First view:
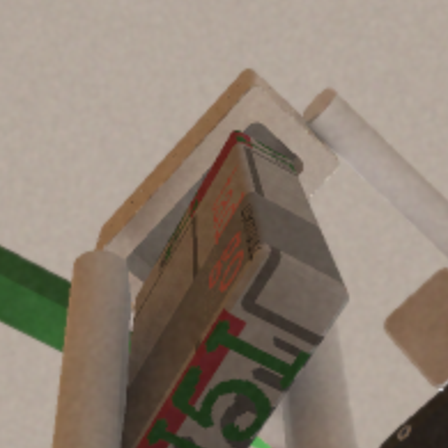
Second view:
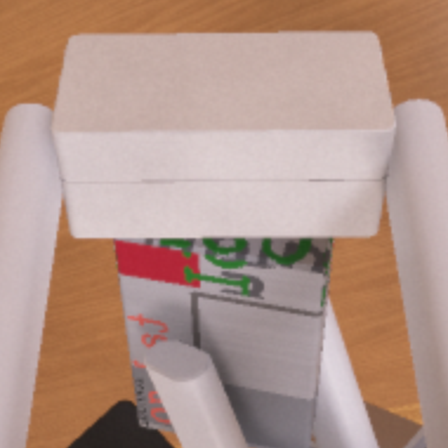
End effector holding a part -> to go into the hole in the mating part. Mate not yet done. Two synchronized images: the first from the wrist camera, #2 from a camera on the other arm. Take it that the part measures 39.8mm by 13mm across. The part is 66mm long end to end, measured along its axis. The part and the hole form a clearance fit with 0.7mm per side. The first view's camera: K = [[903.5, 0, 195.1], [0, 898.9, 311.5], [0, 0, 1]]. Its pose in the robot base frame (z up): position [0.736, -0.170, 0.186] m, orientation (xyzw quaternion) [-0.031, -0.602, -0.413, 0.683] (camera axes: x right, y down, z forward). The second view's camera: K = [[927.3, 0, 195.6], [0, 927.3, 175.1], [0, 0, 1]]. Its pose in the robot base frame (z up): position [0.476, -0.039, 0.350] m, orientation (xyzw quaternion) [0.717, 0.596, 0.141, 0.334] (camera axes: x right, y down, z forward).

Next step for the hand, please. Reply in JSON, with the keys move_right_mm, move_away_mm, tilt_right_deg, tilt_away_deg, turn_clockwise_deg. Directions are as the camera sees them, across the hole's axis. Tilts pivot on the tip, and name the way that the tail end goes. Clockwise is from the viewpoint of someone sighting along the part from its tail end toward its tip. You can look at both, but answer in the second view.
{"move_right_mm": -0.1, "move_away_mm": -0.5, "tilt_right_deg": 0, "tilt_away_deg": 1, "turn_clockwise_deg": 13}
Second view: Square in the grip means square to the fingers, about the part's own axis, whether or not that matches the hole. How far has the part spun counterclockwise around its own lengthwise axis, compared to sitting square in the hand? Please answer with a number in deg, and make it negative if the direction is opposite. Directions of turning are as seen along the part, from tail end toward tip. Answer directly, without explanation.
-30
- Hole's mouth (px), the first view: (212, 216)
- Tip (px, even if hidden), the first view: (211, 232)
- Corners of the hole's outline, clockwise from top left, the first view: (255, 117), (308, 166), (172, 306), (120, 264)
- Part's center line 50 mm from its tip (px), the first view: (221, 344)
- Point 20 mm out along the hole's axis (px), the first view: (214, 247)
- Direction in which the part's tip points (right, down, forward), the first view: [-0.01, -0.41, 0.91]
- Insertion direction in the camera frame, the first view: [0.00, -0.39, 0.92]
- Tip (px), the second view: (223, 227)
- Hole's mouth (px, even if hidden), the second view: (223, 185)
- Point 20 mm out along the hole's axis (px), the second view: (223, 258)
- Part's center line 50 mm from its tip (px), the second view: (226, 380)
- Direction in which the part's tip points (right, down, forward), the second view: [-0.03, -0.72, -0.69]
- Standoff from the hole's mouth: 11 mm
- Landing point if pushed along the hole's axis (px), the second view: (223, 183)
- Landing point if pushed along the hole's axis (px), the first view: (210, 215)
